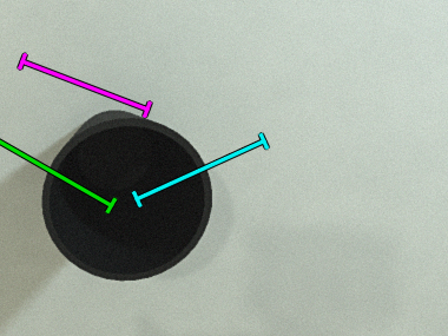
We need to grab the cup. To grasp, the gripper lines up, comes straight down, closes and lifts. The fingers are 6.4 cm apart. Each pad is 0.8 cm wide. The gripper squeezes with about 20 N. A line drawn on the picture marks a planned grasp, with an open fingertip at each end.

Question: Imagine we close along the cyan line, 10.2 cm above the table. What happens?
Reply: It's held firmly, and lifts cleanly.
